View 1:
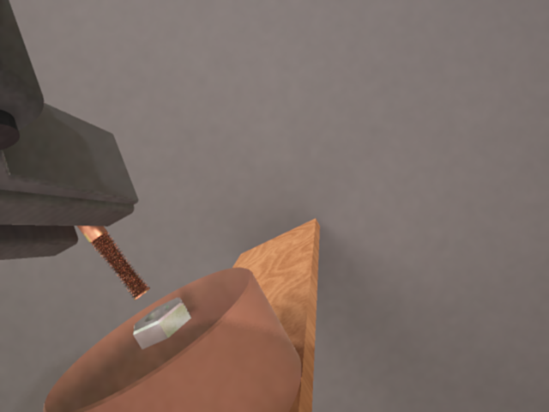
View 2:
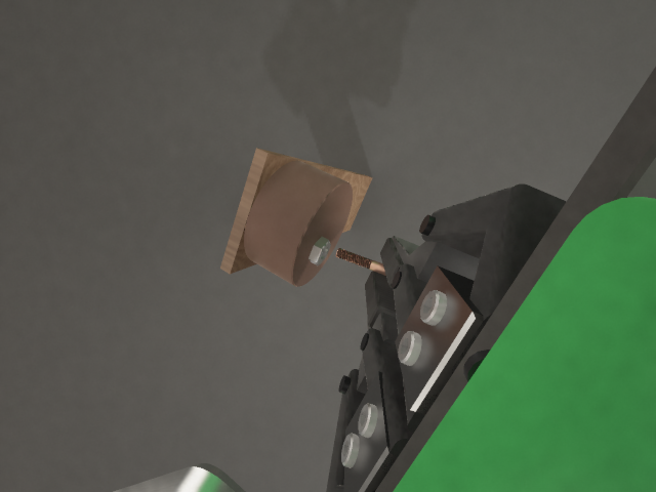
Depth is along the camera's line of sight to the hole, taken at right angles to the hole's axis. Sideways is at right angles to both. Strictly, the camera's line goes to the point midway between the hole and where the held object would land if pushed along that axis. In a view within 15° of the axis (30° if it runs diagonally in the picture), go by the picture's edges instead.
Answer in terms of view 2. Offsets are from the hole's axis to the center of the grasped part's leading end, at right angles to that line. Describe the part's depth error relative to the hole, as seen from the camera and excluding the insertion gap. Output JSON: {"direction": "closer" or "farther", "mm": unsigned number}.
{"direction": "farther", "mm": 1.6}
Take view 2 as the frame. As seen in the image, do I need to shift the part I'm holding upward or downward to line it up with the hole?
downward
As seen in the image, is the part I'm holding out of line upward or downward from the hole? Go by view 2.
upward
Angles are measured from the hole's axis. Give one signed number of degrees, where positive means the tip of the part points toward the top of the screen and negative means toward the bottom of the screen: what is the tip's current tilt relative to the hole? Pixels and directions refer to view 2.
-7
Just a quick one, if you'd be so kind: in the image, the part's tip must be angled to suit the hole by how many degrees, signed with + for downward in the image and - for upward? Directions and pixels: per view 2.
-7°
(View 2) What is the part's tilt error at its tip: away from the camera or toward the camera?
The tip is off by 2° away from the camera.
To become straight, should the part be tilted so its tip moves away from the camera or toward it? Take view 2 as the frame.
It should be tilted so its tip moves toward the camera.
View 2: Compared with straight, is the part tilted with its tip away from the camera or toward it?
It's tilted with its tip away from the camera.
